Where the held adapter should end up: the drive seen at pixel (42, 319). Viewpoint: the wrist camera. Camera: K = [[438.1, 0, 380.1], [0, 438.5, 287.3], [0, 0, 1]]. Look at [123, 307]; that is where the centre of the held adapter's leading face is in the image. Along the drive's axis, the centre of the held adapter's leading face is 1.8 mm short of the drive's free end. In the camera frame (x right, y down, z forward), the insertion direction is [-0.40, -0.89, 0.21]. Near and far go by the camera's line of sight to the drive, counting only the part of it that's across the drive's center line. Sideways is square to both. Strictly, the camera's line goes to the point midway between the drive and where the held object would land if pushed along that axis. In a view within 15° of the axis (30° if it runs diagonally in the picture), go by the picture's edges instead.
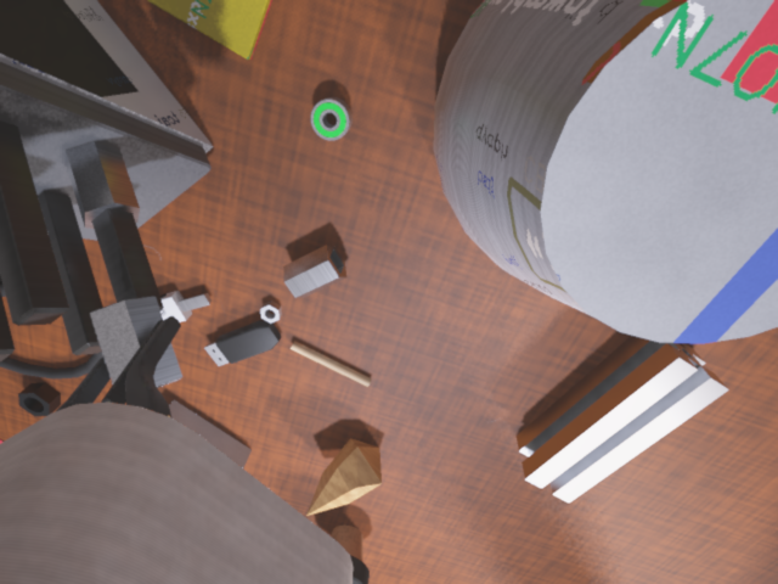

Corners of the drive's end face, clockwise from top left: [17, 326], [34, 313], [66, 312], [50, 324]
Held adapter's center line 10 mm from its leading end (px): [134, 339]
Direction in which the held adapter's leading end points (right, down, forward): [-0.35, -0.93, 0.07]
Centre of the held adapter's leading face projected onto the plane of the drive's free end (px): [121, 301]
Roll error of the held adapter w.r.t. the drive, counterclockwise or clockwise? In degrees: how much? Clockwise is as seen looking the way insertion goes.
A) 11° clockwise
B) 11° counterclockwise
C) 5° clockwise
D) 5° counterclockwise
D
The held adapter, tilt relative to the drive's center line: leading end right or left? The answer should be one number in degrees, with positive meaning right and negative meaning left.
-2
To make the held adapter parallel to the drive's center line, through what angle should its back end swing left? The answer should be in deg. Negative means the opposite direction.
2
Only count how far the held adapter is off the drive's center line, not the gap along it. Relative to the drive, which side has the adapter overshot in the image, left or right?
Right
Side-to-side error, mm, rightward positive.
18.7 mm
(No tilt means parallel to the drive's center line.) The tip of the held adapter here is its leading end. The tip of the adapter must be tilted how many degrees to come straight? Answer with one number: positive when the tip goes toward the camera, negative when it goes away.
-9°
